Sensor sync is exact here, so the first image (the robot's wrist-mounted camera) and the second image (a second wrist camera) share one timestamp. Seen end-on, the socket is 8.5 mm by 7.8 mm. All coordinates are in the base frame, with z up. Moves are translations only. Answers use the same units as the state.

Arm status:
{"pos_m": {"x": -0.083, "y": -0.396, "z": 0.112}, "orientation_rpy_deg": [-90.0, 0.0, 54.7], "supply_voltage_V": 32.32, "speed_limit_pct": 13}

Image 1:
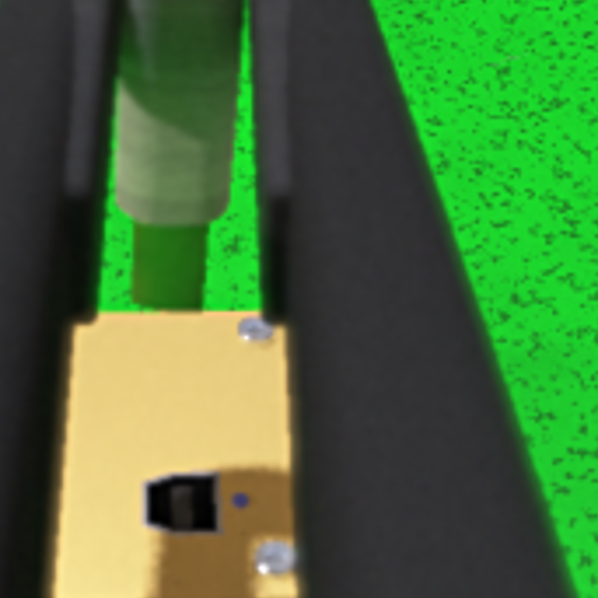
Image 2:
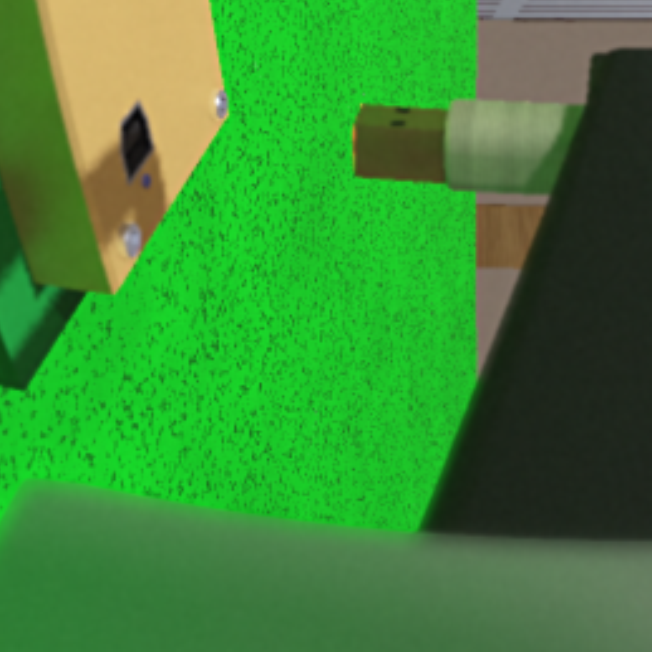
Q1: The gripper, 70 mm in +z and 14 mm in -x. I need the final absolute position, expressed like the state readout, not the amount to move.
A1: {"x": -0.097, "y": -0.396, "z": 0.182}
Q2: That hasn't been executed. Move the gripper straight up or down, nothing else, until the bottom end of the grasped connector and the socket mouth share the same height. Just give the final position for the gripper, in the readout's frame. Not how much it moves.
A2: {"x": -0.083, "y": -0.396, "z": 0.081}
